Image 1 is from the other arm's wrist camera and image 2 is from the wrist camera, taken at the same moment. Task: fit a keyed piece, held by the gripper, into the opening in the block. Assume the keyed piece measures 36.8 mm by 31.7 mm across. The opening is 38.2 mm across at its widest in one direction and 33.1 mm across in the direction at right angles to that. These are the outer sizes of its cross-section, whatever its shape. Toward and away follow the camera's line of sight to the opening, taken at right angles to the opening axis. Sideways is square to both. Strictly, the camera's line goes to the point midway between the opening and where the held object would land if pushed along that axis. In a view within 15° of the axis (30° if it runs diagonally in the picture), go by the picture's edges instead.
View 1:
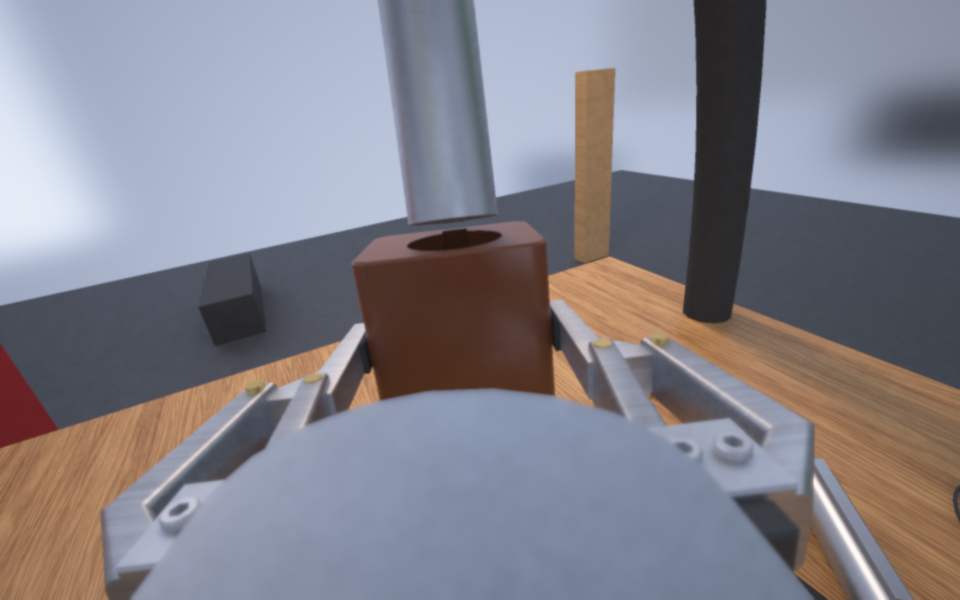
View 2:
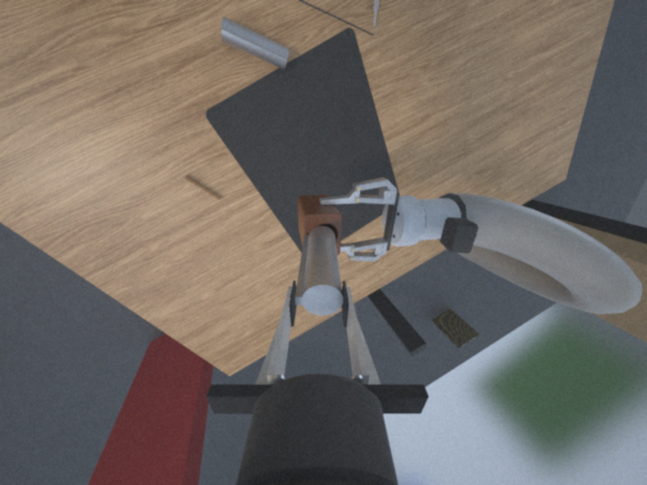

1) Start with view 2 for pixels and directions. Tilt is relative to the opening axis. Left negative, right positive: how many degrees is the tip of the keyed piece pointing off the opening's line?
10°
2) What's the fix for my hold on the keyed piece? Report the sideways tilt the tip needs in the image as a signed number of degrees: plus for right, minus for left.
-10°
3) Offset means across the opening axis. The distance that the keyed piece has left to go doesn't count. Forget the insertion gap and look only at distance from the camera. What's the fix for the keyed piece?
Move it away from the camera.
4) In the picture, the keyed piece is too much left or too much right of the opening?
Too much left
